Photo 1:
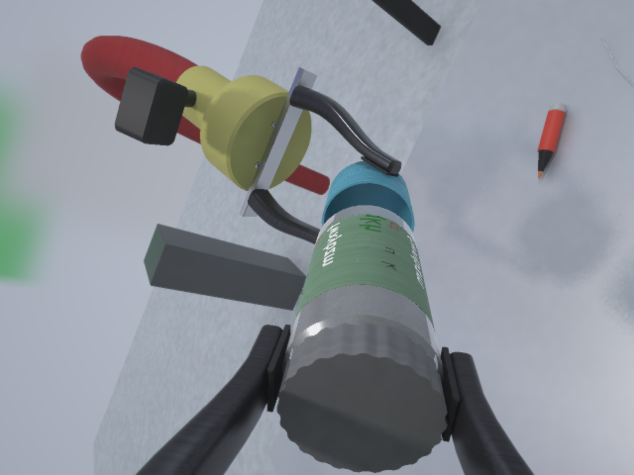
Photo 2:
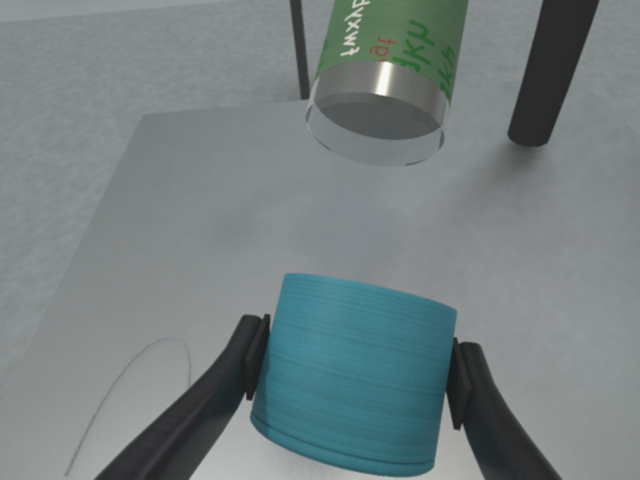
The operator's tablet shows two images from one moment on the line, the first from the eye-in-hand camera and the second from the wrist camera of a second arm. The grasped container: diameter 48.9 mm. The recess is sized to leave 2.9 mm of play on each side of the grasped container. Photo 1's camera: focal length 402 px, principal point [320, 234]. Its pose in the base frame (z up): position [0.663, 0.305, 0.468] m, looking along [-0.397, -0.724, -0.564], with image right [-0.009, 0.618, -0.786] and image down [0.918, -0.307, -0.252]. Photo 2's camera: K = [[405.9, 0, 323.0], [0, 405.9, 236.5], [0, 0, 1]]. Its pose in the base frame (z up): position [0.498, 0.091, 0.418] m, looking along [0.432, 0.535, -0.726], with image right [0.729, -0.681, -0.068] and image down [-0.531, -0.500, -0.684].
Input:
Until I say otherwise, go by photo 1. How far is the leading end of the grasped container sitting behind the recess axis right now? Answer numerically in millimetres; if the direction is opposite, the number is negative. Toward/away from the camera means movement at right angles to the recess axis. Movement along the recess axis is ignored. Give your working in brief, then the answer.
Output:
Photo 1: leading end at [365, 249], recess at [367, 225]
Photo 2: leading end at [371, 138], recess at [368, 294]
Let g be the gap along the axis, d the offset away from photo 1's camera, and s the offset to the right in photo 1
s ≈ -0.7 mm
In photo 1 it looks 12.1 mm out along the axis: 0.42 g + 0.91 d = 12.1
In photo 2 it looks 53.4 mm out along the axis: 1.0 g - 0.05 d - 0.09 s = 53.4
Solving: g = 52.8 mm, d = -11.1 mm
Final answer: -11.1
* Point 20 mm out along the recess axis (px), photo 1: [367, 239]
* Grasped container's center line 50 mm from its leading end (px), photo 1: [363, 311]
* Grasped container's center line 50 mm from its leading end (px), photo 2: [397, 19]
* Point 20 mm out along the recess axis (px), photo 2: [379, 237]
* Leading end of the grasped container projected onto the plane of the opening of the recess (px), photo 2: [339, 286]
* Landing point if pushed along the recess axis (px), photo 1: [366, 208]
